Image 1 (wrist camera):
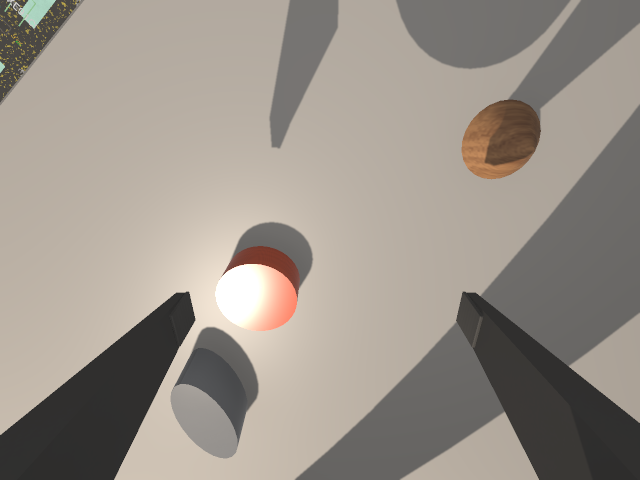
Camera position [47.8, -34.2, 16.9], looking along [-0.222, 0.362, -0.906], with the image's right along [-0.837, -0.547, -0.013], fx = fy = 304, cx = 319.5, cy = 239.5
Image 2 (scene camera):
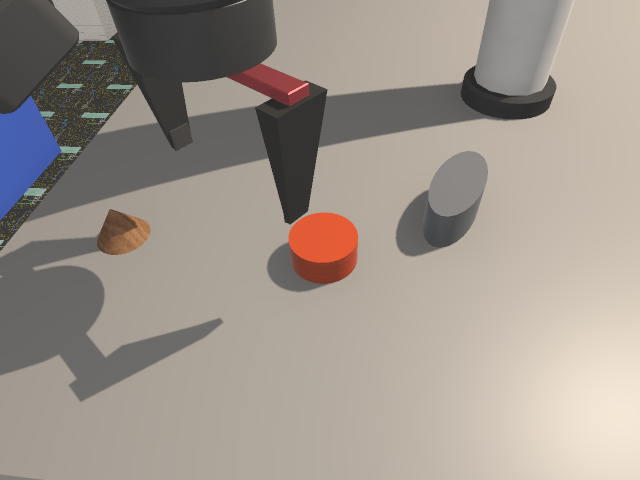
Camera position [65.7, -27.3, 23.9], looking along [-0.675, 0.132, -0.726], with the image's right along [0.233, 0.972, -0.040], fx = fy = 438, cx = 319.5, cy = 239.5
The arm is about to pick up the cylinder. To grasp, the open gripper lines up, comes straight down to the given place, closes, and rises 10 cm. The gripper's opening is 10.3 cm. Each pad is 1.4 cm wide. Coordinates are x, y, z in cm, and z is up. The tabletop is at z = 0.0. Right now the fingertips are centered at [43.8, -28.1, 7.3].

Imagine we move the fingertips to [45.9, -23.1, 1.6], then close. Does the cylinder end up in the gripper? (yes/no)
yes

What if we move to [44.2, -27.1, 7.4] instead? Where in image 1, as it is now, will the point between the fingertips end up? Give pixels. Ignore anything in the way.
[303, 321]

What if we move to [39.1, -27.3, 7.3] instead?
[405, 367]

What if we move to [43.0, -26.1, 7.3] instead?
[313, 347]

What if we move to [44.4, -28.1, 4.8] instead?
[313, 265]
